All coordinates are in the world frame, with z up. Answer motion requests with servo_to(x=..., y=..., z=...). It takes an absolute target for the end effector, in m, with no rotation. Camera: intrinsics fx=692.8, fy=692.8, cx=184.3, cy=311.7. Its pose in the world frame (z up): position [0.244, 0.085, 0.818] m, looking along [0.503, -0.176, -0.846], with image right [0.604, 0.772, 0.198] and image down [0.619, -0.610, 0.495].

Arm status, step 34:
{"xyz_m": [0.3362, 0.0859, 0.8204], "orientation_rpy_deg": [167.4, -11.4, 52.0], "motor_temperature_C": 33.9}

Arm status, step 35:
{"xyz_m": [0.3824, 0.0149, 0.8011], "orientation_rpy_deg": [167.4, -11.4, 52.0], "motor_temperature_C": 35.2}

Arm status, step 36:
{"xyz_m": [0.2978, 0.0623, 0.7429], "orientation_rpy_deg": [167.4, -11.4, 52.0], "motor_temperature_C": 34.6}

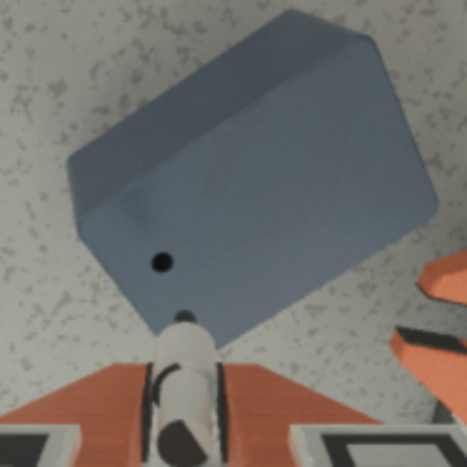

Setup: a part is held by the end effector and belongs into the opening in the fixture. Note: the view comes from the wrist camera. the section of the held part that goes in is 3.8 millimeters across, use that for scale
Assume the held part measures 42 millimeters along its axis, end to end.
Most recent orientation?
[167.4, -11.4, 52.0]
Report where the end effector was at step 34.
[0.3362, 0.0859, 0.8204]
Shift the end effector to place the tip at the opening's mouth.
servo_to(x=0.2969, y=0.0627, z=0.7228)
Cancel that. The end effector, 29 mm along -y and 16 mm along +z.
servo_to(x=0.2978, y=0.0333, z=0.7589)
